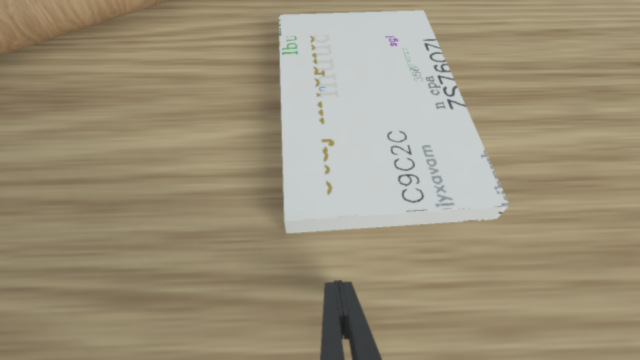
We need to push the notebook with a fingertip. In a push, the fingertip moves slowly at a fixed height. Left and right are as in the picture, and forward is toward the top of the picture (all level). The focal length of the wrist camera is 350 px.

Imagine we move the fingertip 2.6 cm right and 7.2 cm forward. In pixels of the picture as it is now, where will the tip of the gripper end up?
(388, 139)

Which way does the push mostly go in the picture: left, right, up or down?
up

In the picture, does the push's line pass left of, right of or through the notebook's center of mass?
Right of it

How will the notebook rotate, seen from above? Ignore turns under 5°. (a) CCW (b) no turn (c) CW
a
